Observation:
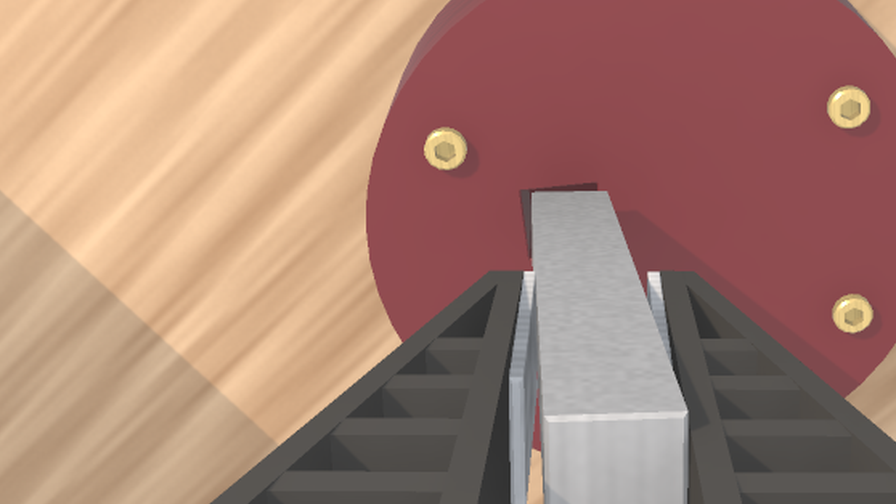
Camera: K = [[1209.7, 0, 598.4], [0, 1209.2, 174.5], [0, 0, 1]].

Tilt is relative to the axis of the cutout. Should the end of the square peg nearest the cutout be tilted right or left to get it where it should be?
right
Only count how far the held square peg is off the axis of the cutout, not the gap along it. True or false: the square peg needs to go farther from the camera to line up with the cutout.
True
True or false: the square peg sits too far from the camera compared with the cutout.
False
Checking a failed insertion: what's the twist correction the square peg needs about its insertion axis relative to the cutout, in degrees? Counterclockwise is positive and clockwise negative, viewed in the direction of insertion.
5.8°
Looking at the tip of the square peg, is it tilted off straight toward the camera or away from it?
Away
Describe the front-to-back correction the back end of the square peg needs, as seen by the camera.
Leaning away from the camera
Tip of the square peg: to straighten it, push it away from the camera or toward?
Toward
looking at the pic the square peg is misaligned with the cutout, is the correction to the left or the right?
to the left
